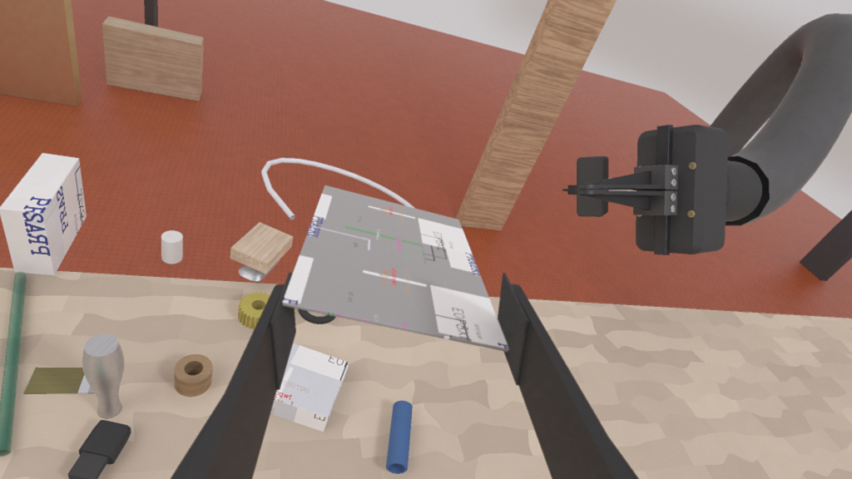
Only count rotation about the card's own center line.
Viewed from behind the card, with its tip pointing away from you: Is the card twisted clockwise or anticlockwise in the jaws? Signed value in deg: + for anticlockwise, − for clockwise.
-14
